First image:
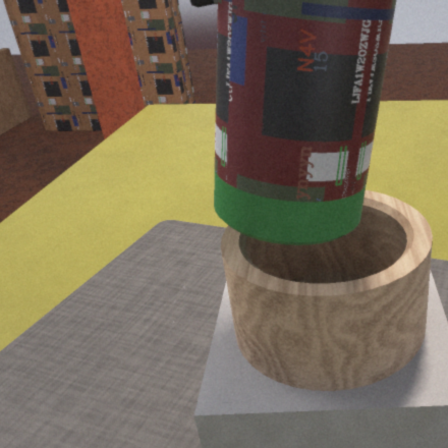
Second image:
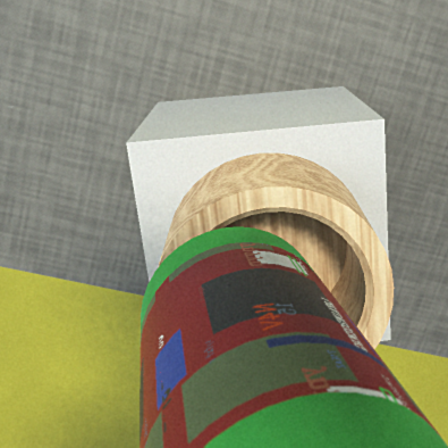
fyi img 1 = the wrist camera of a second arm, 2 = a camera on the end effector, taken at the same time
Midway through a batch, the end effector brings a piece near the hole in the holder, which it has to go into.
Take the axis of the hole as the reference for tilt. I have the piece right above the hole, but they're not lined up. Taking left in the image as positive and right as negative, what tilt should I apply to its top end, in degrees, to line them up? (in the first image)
9°
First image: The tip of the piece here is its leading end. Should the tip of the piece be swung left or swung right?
It should be swung right.
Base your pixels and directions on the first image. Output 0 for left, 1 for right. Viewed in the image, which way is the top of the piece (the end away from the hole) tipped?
1
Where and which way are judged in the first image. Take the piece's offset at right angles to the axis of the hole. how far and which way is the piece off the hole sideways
11.7 mm left
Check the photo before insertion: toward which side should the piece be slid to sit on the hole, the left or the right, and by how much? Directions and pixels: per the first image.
The right, 11.7 mm
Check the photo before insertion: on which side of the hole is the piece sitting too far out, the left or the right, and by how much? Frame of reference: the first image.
The left, 11.7 mm
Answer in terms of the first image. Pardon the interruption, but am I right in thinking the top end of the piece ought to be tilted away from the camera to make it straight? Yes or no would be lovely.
No
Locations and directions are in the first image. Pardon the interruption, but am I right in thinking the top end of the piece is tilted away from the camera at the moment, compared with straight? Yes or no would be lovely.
Yes
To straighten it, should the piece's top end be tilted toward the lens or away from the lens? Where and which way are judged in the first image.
Toward the lens, 3 degrees.
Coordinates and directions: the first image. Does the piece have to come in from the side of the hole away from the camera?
Yes
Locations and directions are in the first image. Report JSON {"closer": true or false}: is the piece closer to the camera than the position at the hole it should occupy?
{"closer": false}
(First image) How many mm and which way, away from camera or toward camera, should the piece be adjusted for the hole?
3.4 mm toward the camera.
